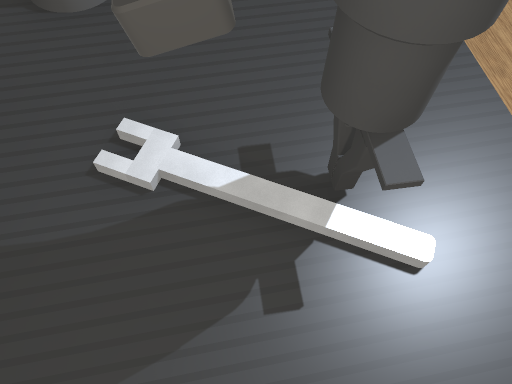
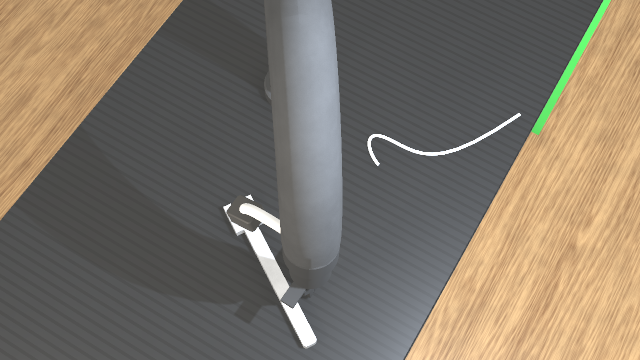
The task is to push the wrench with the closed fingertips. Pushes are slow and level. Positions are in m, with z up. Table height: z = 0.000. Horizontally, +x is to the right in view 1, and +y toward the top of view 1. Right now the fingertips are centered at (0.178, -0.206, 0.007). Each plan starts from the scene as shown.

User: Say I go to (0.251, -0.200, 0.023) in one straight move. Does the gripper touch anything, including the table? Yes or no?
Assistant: No

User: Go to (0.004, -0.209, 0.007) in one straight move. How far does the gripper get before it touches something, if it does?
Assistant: About 0.033 m

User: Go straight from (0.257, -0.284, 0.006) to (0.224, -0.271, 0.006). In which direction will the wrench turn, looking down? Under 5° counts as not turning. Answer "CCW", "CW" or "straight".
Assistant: straight

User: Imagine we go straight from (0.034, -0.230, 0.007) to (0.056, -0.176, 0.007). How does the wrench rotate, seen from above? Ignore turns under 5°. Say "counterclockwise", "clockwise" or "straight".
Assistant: clockwise

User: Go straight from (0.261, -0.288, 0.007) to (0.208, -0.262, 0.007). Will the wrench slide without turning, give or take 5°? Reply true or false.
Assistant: true

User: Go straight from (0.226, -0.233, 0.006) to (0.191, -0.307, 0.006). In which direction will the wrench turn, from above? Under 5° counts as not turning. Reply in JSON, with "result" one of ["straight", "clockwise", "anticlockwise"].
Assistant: {"result": "clockwise"}
